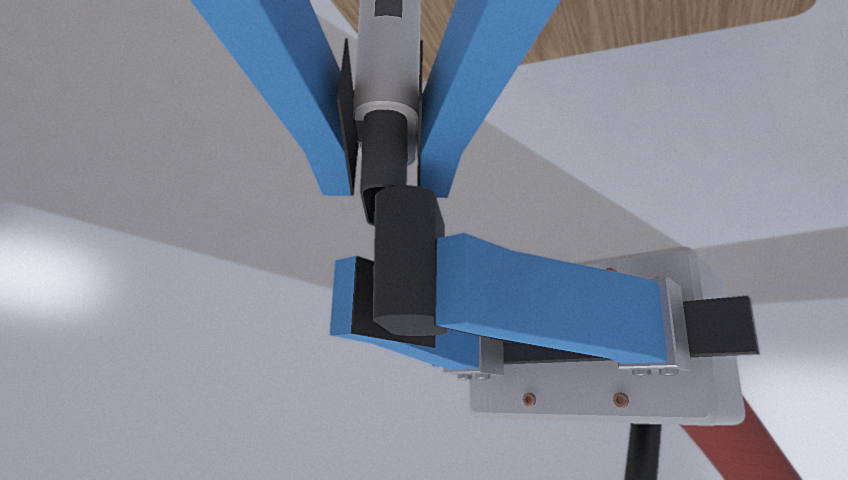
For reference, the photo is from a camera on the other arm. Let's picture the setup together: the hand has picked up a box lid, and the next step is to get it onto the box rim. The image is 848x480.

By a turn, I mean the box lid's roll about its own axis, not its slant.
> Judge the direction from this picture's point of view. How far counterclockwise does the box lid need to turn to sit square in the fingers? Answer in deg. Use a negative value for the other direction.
30
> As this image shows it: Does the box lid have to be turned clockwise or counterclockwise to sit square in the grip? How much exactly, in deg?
30 degrees counterclockwise
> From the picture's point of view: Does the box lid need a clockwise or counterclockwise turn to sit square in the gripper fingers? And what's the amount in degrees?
30 degrees counterclockwise
